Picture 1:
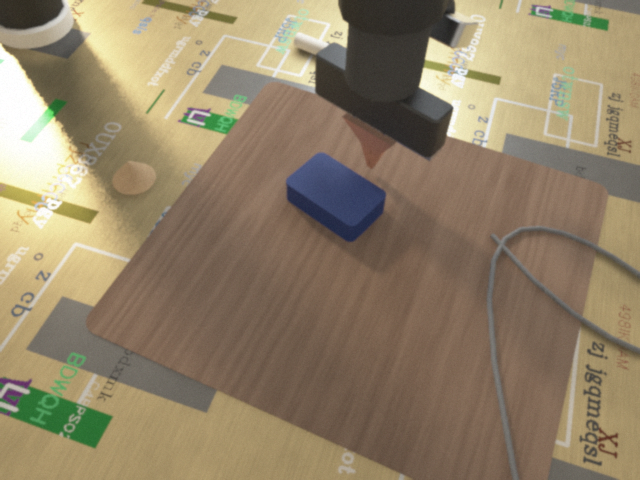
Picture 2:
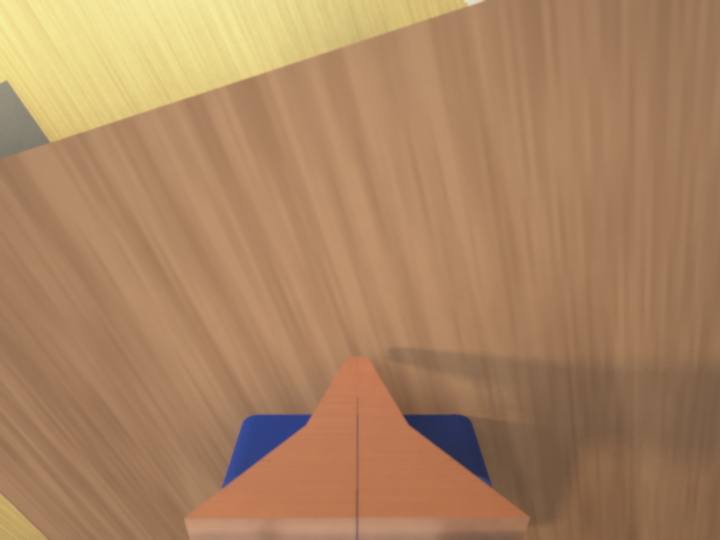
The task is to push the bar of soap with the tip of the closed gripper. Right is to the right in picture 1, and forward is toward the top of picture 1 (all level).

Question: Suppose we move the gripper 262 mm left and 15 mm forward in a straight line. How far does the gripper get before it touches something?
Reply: About 40 mm
